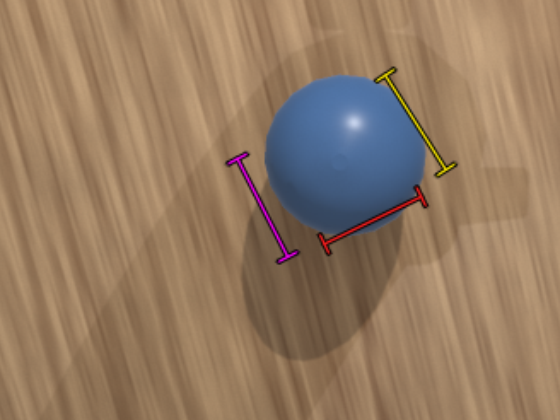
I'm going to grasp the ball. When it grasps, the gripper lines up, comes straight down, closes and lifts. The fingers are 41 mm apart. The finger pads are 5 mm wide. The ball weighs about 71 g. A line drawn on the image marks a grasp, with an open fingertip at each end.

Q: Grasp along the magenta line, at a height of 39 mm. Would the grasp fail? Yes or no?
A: Yes
